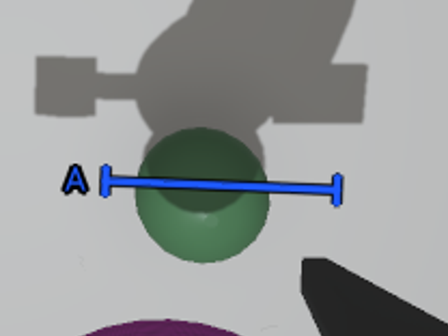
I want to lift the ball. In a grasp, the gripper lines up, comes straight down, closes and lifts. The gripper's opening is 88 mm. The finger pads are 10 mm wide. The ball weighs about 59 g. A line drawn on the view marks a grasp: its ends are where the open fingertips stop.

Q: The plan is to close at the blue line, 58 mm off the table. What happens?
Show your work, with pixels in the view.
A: Open fingertips: (105, 180) and (337, 190)
Way in: clear.
Between the pads: nothing. They close 2 mm short of it.
Answer: The fingers miss it, and close on air.
